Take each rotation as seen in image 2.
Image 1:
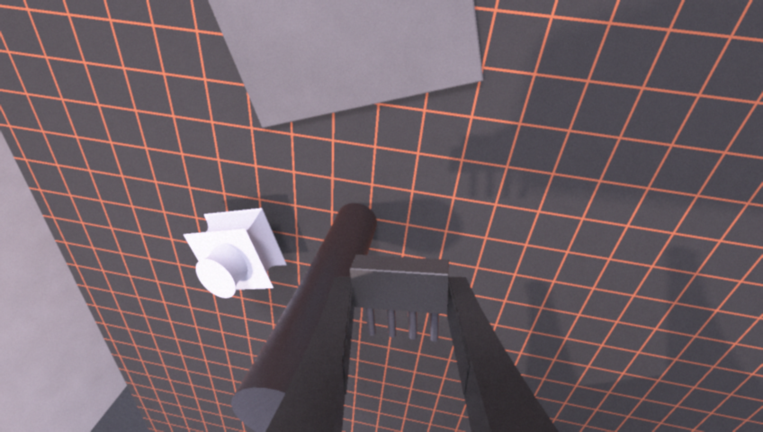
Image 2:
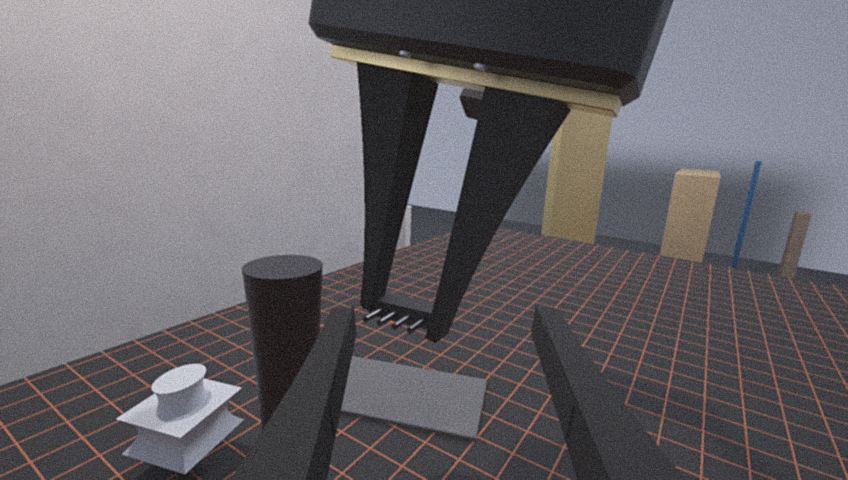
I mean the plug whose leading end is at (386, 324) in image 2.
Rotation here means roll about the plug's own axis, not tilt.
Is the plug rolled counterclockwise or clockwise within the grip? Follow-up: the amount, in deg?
Counterclockwise, 10°
